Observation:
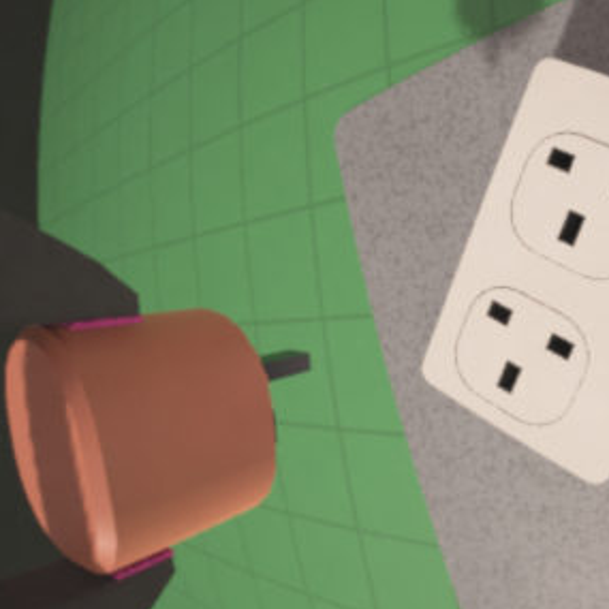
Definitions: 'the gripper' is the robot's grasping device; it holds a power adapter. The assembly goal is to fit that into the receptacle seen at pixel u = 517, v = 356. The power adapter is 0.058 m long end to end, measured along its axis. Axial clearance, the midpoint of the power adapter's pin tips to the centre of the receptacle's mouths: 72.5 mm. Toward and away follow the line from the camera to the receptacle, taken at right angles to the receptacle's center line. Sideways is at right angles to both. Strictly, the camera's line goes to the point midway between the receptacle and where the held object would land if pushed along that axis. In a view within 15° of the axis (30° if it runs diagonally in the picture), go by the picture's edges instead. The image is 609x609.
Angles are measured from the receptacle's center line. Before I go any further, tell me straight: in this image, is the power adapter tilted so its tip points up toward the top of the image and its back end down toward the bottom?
Yes
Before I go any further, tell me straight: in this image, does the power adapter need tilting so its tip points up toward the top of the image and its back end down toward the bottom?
No
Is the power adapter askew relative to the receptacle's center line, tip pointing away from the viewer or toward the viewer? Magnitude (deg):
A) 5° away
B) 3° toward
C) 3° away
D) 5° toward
A
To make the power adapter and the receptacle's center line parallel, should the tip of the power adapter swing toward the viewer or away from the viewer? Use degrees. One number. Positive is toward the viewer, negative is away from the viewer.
+5
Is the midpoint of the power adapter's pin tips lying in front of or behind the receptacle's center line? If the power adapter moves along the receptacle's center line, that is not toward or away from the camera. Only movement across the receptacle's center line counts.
Behind
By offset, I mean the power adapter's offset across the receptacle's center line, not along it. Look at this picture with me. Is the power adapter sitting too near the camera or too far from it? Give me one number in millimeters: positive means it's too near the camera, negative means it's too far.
-26.3 mm
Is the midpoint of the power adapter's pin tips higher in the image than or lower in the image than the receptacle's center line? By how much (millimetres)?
10.8 mm higher
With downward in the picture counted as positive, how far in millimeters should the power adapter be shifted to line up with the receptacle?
+10.8 mm
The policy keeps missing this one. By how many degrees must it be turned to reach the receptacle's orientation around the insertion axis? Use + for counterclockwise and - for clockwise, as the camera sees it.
-24°
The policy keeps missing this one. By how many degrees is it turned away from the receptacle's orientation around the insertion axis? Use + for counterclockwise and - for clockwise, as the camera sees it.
24°
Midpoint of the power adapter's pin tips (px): x=269, y=393
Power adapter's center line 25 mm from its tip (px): x=186, y=417
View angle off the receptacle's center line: 29°
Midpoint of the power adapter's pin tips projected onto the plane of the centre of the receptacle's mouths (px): x=440, y=347
